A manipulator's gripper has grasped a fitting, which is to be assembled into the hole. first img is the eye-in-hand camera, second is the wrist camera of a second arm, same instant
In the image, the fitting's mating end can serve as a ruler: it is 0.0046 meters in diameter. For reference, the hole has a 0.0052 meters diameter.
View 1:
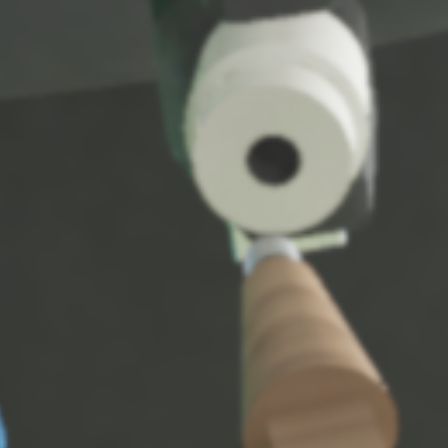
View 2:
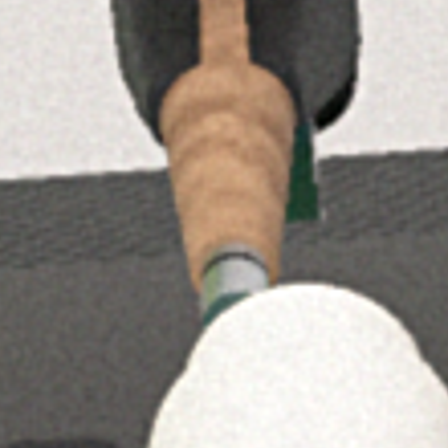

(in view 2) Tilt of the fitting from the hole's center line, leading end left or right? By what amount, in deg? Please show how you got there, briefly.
Leading end at [237, 318]
30 mm back along its center line: [226, 105]
If it were straight, that would be at [243, 160]
The difference has a component of 16.3 px left
At about 12.32 px/mm, that's 16.3 / 12.32 = 1.3 mm
Its tail end leans asin(1.3 / 30) = 2° that way, so its leading end points right
Answer: Right, 2°
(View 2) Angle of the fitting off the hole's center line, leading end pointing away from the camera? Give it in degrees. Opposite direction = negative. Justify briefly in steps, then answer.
Leading end at [237, 318]
30 mm back along its center line: [226, 105]
If it were straight, that would be at [243, 160]
The difference has a component of 56.6 px towards the camera
At about 11.62 px/mm, that's 56.6 / 11.62 = 4.9 mm
Its tail end leans asin(4.9 / 30) = 9° that way, so its leading end points away from the camera
Answer: 9
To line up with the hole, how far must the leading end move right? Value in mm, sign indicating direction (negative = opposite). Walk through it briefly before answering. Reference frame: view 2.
Leading end at [237, 318], hole at [305, 397]
Gap along the axis ≈ 12.0 mm
Pushed straight in, it lands at [233, 406]
Its miss has a component of 71.7 px left
Scale that way ≈ 16.88 px/mm
Offset = 71.7 / 16.88 = 4.2 mm
Answer: 4.2
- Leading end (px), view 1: [270, 259]
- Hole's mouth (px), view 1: [273, 160]
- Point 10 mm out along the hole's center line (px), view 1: [269, 203]
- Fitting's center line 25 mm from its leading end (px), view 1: [315, 414]
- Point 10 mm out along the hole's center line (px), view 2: [302, 324]
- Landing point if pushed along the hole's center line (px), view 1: [276, 203]
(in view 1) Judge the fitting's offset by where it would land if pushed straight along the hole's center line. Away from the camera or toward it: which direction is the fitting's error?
Away from the camera.
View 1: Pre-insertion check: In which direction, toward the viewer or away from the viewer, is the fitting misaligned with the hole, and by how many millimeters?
Away from the viewer, 4.2 mm
